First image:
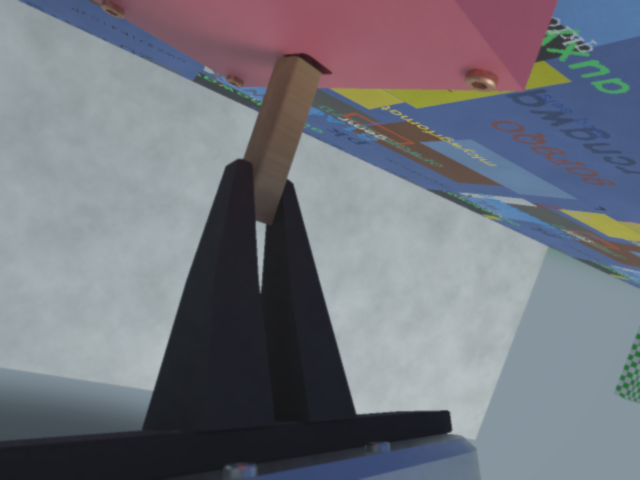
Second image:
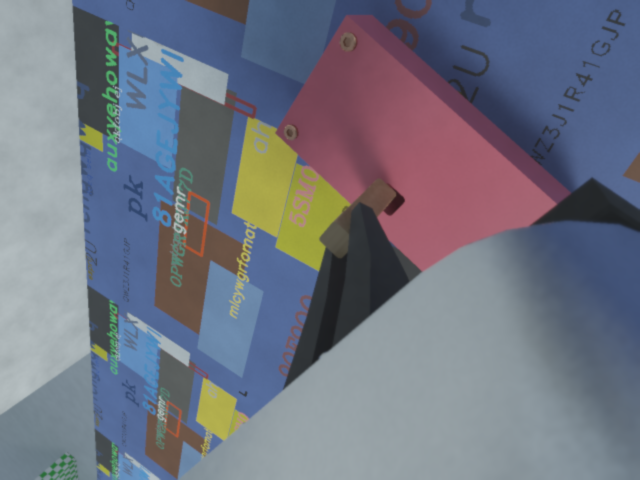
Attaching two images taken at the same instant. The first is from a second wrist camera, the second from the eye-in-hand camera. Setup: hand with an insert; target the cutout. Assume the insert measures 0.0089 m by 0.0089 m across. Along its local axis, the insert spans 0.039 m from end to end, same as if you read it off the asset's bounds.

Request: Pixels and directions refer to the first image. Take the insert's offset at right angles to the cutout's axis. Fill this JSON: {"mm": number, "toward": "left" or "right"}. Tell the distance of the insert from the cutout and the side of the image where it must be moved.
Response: {"mm": 2, "toward": "right"}
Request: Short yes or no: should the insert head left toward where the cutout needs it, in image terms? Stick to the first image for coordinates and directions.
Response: No
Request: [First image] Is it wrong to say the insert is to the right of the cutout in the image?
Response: Yes
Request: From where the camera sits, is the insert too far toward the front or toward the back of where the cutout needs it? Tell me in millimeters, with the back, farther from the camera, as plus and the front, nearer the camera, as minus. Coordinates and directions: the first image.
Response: +3 mm
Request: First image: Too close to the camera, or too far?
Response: Too far.
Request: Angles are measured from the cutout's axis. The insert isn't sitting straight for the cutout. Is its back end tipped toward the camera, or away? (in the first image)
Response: Toward
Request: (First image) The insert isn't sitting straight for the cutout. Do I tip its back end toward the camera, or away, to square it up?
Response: Away
